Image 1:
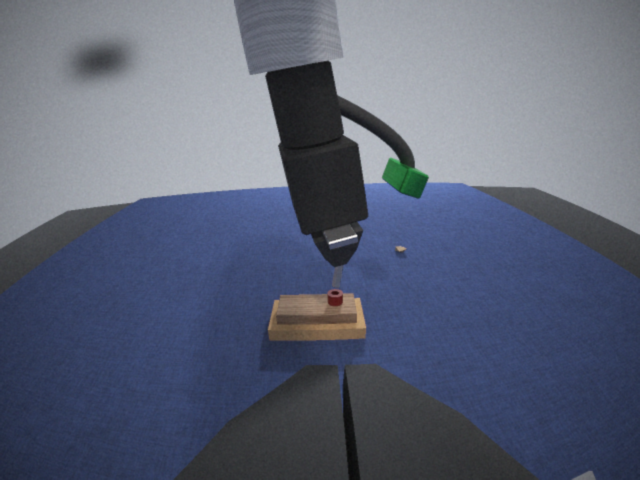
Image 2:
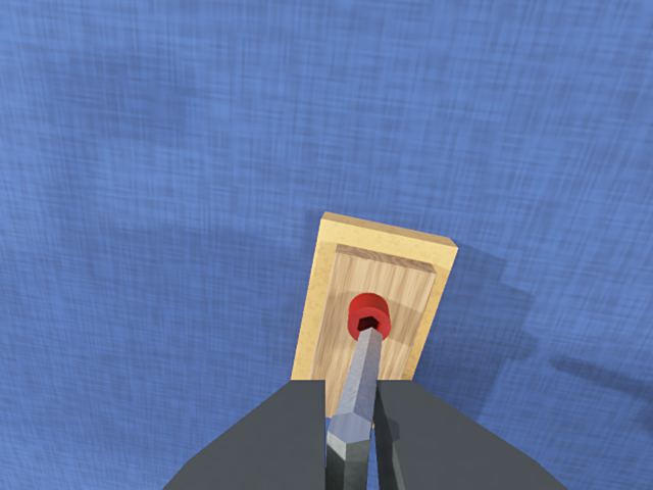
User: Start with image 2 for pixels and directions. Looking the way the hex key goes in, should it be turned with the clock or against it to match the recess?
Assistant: With it

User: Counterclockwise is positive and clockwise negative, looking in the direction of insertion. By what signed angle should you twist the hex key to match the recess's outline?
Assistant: -10°

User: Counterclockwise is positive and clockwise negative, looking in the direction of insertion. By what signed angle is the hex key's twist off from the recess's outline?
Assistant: +10°

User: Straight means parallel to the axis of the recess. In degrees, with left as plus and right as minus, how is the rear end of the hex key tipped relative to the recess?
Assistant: +6°

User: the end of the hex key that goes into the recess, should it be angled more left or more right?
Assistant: left

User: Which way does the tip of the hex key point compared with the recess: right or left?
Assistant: Right

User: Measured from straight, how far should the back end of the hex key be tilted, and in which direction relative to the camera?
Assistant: 12°, away from the camera

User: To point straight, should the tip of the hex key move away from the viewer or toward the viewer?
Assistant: toward

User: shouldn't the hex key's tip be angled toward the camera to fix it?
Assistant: yes

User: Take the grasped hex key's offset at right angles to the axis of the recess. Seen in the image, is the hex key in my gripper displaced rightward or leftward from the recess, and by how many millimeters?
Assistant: Rightward, 0.6 mm
